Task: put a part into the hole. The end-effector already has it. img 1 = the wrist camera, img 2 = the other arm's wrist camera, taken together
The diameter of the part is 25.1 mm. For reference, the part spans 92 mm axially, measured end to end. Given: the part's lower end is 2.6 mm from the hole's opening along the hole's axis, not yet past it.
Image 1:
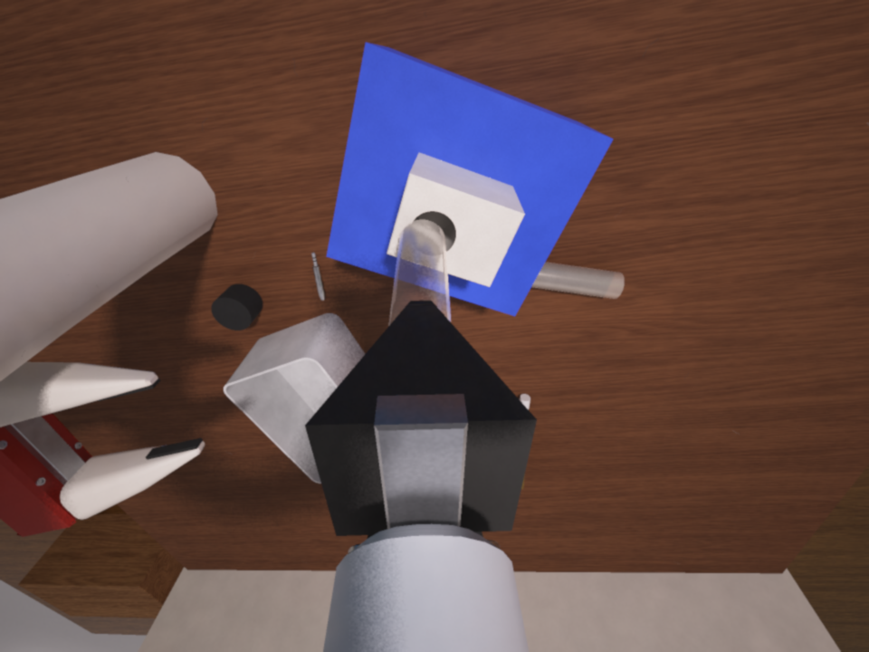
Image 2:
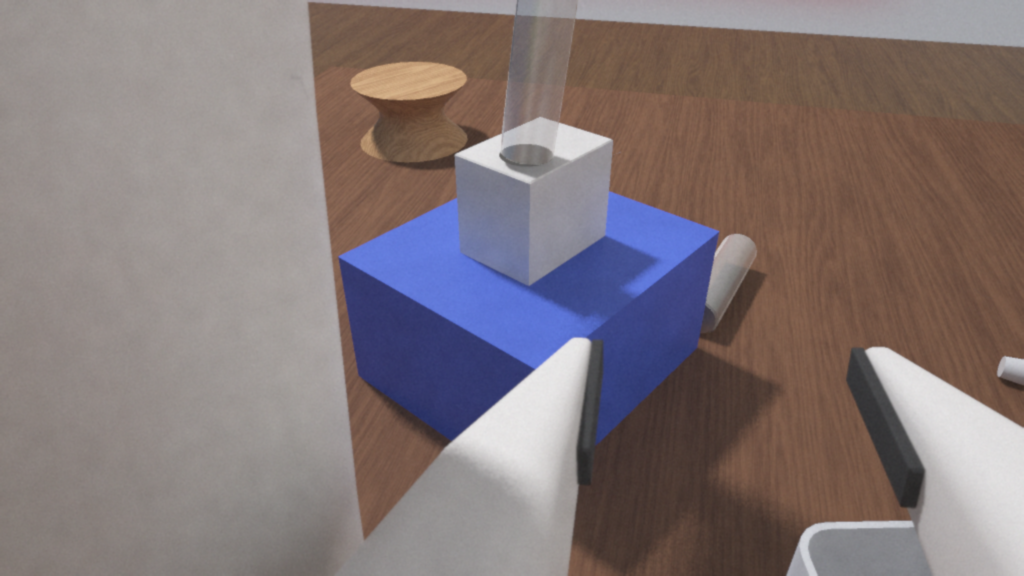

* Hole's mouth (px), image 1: x=432, y=234
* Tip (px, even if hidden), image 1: x=422, y=240
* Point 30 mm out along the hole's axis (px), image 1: x=429, y=257
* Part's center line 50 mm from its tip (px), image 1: x=420, y=293
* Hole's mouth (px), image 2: x=526, y=154
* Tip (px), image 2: x=526, y=155
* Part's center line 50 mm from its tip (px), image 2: x=541, y=45
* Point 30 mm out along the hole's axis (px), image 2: x=526, y=92
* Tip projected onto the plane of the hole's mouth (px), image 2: x=526, y=160
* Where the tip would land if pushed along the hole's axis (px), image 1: x=422, y=238

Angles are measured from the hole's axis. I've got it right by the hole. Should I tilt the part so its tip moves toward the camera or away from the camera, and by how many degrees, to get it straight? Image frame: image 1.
Tip away from the camera, 5°

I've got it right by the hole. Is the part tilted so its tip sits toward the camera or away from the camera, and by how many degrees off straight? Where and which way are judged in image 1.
Tip toward the camera, 5°

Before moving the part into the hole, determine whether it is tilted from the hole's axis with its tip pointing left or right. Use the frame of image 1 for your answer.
Left

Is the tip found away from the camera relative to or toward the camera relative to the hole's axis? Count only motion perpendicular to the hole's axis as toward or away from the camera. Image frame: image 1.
Away

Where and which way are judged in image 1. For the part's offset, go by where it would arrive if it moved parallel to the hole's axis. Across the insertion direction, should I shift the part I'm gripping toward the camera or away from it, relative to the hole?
I should shift it toward the camera.
